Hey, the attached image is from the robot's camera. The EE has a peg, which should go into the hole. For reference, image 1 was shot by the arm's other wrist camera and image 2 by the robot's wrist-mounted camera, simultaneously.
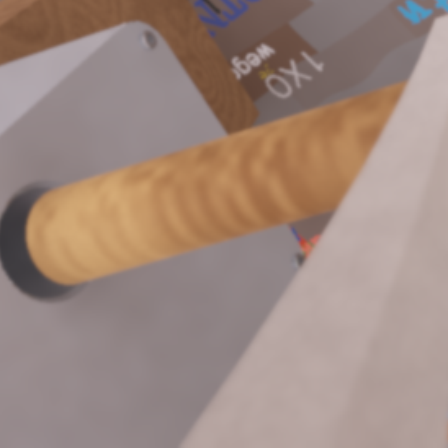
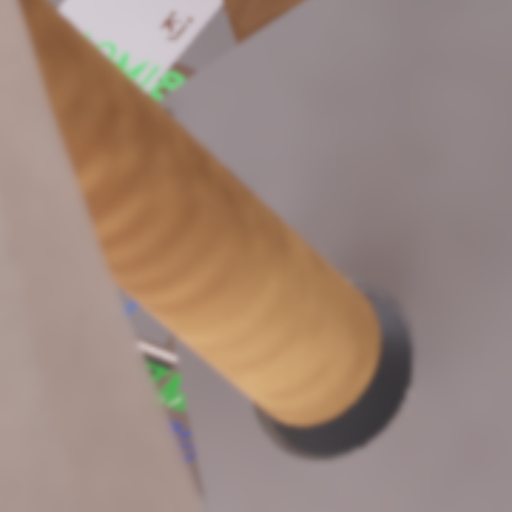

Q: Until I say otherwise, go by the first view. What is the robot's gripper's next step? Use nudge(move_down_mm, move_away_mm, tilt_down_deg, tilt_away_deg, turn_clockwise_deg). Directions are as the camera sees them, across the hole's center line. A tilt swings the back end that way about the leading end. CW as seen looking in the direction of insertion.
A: nudge(0.0, 0.0, 0, 0, 0)
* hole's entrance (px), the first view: (52, 240)
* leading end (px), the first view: (69, 235)
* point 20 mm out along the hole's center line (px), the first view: (159, 208)
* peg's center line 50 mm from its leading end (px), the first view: (348, 151)
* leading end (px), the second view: (313, 350)
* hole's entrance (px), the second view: (330, 365)
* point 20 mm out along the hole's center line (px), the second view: (219, 267)
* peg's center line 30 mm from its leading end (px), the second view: (138, 195)
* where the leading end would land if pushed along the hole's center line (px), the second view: (330, 365)
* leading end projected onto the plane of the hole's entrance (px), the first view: (52, 240)
